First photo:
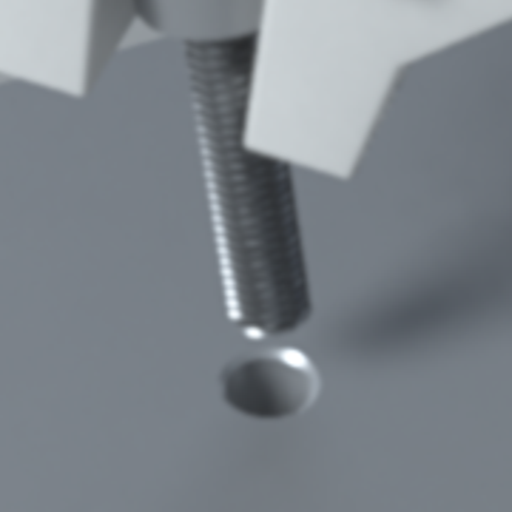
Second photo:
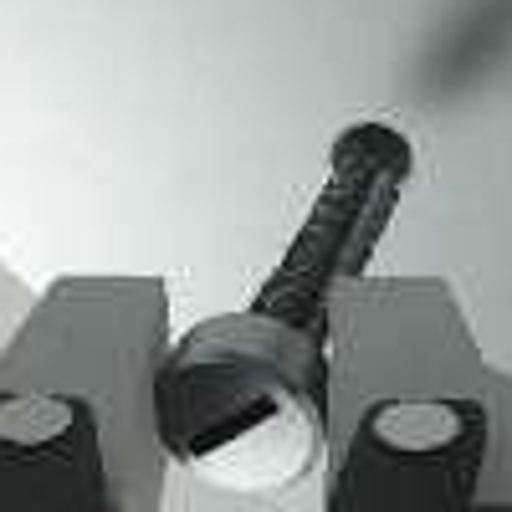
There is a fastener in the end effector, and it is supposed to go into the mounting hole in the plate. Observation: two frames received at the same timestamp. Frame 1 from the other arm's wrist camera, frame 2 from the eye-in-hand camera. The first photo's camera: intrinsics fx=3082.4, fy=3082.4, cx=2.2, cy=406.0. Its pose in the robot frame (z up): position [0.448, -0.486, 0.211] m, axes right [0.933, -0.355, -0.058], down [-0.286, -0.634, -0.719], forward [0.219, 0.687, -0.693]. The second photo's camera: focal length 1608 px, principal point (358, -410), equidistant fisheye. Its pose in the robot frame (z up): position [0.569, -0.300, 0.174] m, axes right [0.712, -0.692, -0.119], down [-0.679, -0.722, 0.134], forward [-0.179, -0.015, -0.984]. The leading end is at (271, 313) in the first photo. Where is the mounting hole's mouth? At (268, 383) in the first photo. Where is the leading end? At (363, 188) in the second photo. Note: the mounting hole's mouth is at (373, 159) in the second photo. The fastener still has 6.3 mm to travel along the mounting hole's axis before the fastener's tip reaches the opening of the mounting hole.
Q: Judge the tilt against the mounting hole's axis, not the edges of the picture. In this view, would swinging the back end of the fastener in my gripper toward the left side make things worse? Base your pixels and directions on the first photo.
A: Yes
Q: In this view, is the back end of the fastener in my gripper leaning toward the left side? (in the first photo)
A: Yes
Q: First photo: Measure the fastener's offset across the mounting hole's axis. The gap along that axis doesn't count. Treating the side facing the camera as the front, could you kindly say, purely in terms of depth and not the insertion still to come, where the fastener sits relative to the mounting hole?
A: Behind it
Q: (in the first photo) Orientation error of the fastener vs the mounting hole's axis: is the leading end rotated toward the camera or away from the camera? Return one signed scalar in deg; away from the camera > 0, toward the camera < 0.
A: -3
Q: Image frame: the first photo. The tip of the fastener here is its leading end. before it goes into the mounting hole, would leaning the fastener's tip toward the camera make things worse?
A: yes
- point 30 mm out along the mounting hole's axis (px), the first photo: (269, 55)
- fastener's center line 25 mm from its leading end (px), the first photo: (225, 26)
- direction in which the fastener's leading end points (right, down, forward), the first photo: [0.18, 0.74, 0.64]
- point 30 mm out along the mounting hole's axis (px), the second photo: (322, 363)
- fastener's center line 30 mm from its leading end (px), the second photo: (245, 402)
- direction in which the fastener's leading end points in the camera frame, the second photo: [0.25, -0.13, 0.96]
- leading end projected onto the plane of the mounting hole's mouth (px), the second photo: (372, 152)
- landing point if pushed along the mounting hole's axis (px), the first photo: (271, 376)
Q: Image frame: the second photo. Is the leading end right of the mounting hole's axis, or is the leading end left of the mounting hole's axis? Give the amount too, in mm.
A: left, 0.2 mm
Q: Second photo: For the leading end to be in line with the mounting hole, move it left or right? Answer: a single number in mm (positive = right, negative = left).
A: 0.2
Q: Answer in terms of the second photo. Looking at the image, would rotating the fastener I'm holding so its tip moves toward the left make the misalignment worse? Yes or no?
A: No
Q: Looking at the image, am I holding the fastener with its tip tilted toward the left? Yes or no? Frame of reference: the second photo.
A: No
